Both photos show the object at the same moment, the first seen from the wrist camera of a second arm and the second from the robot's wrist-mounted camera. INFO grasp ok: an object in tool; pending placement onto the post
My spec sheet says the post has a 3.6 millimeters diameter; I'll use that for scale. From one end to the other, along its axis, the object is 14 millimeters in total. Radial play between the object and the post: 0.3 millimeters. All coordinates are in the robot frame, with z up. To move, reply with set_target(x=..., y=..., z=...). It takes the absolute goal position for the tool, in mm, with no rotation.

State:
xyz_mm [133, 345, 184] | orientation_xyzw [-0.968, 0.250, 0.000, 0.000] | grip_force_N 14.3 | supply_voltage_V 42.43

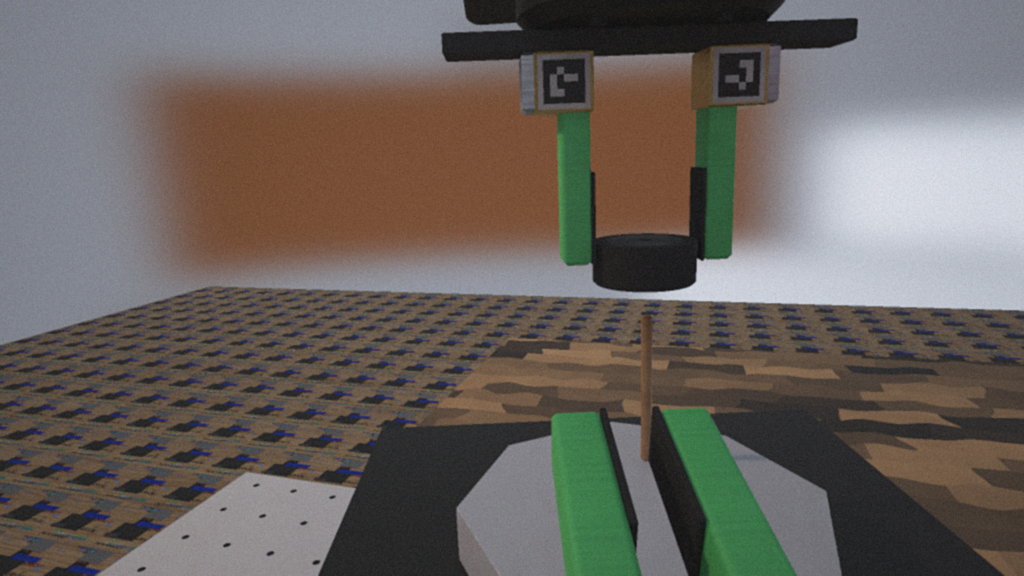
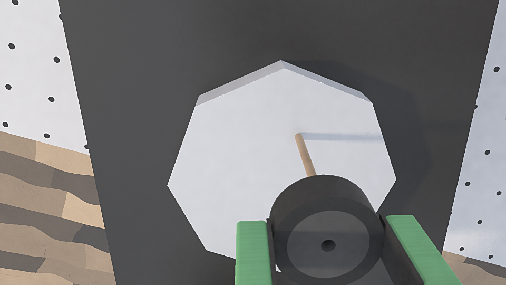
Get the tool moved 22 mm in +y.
set_target(x=133, y=367, z=184)
